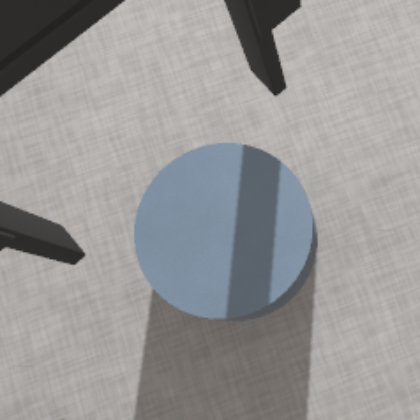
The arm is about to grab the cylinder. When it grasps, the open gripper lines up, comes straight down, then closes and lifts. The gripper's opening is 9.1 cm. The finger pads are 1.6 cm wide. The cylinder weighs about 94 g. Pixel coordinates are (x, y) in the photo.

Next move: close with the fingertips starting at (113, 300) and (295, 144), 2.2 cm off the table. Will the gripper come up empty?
No.
